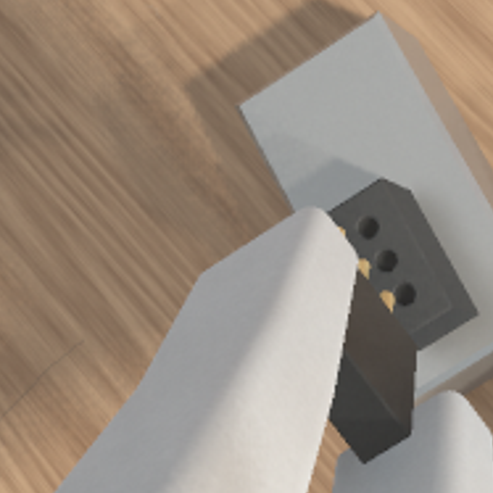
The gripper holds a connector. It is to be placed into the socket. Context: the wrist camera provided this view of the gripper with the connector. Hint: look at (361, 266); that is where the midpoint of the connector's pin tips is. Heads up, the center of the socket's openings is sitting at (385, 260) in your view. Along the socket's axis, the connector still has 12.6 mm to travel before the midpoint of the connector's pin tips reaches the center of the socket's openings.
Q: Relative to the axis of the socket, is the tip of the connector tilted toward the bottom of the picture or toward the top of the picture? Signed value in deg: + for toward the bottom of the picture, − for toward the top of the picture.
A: -22
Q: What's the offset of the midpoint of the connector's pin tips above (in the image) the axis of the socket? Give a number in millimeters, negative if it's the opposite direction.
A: -1.6
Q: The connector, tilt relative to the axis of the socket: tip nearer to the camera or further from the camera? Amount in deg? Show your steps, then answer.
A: Tip at (361, 266)
30 mm back along its center line: (344, 377)
If it were straight, that would be at (264, 238)
The difference has a component of 100.3 px nearer to the camera
At about 8.89 px/mm, that's 100.3 / 8.89 = 11.3 mm
Its tail end leans asin(11.3 / 30) = 22° that way, so its tip points further from the camera
=> further, 22 degrees
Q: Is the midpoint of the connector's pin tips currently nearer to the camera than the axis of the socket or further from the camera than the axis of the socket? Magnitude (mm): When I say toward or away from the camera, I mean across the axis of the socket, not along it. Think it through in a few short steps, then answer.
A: Tip at (361, 266), socket at (385, 260)
Gap along the axis ≈ 12.6 mm
Pushed straight in, it lands at (395, 276)
Its miss has a component of 13.7 px nearer to the camera
Scale that way ≈ 7.32 px/mm
Offset = 13.7 / 7.32 = 1.9 mm
=> nearer, 1.9 mm
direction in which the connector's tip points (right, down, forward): [0.00, -0.30, 0.95]
